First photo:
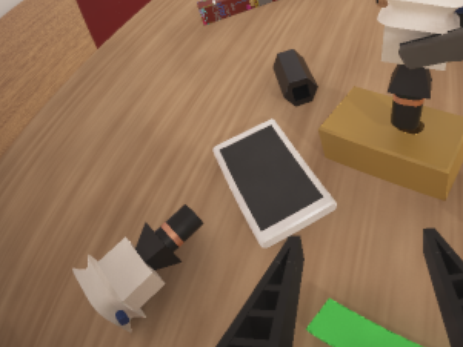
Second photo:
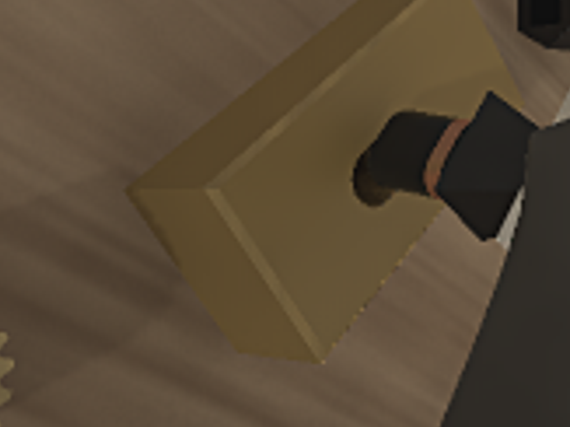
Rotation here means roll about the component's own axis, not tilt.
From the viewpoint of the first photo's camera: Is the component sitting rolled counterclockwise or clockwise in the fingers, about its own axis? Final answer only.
counterclockwise

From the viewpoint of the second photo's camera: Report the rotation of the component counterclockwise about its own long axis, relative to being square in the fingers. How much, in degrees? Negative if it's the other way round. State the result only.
17

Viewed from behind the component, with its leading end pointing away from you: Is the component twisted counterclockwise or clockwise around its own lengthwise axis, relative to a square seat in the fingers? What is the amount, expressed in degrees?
counterclockwise, 17 deg

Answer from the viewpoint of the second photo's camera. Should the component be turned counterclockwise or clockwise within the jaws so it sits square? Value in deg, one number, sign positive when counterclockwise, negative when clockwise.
-17

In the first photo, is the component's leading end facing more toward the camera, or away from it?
away

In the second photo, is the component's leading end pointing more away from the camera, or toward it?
away
